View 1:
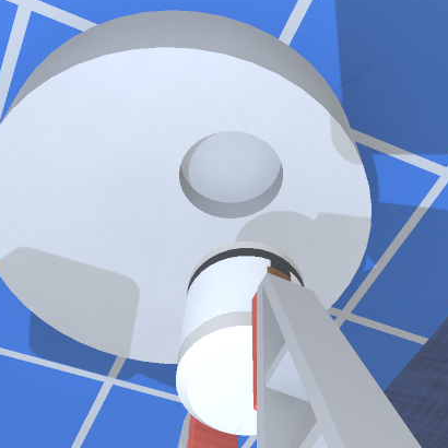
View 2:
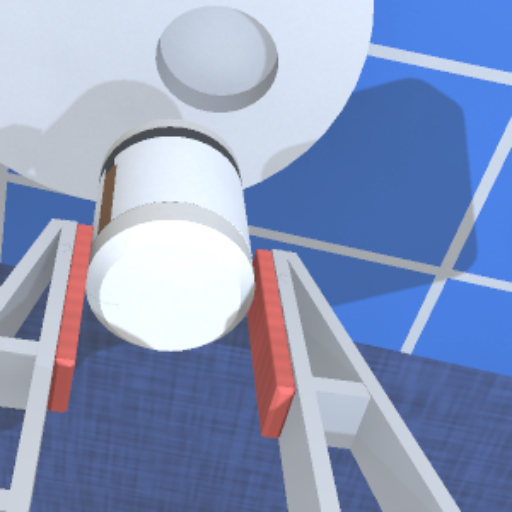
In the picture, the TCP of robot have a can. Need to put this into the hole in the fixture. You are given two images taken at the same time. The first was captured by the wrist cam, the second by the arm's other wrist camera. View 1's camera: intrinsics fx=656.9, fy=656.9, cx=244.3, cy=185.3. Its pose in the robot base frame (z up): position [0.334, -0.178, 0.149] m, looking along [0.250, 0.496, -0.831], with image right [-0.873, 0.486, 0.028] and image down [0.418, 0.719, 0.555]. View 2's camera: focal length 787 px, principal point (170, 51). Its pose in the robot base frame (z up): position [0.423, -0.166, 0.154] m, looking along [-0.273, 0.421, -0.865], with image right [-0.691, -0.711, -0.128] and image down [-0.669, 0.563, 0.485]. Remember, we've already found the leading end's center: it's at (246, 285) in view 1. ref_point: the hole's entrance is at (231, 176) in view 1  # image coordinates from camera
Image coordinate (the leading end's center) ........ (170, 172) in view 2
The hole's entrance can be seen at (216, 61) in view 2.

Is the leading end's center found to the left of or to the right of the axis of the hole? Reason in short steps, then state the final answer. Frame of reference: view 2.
Leading end at (170, 172), hole at (216, 61)
Gap along the axis ≈ 30.2 mm
Pushed straight in, it lands at (190, 77)
Its miss has a component of 23.0 px to the left
Scale that way ≈ 5.13 px/mm
Offset = 23.0 / 5.13 = 4.5 mm
So: Left
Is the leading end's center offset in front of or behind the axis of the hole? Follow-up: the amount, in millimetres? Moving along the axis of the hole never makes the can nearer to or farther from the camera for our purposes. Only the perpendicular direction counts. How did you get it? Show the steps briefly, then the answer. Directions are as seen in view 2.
View 2: leading end at (170, 172), hole at (216, 61)
View 1: leading end at (246, 285), hole at (231, 176)
Let g be the gap along the axis, d the offset away from view 2's camera, and s the offset to the right in view 2
s ≈ -4.5 mm
In view 2 it looks 19.1 mm out along the axis: 0.5 g + 0.86 d + 0.03 s = 19.1
In view 1 it looks 2.5 mm across the axis (right is positive): 0.92 d + 0.39 s = 2.5
Solving: g = 30.5 mm, d = 4.6 mm
So: Behind, 4.6 mm
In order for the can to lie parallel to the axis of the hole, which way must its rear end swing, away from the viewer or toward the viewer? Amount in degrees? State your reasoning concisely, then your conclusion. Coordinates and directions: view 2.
Leading end at (170, 172)
20 mm back along its center line: (170, 253)
If it were straight, that would be at (152, 259)
The difference has a component of 8.4 px toward the viewer
At about 5.22 px/mm, that's 8.4 / 5.22 = 1.6 mm
Its rear end leans asin(1.6 / 20) = 5° that way, so its leading end points away from the viewer
So: Away, 5°
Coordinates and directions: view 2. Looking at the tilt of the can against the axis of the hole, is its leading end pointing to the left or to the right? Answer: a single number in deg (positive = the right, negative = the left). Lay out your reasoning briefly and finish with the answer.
Leading end at (170, 172)
20 mm back along its center line: (170, 253)
If it were straight, that would be at (152, 259)
The difference has a component of 16.8 px to the right
At about 7.1 px/mm, that's 16.8 / 7.1 = 2.4 mm
Its rear end leans asin(2.4 / 20) = 7° that way, so its leading end points to the left
So: -7
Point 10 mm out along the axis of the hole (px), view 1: (231, 201)
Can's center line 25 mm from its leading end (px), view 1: (246, 374)
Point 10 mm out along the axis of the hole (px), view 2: (212, 88)
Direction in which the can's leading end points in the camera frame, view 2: [0.00, -0.43, 0.90]
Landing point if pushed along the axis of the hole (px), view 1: (242, 197)
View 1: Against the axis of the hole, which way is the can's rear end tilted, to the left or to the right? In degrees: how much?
Left, 1°
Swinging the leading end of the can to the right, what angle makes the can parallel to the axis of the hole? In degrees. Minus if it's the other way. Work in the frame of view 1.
-1
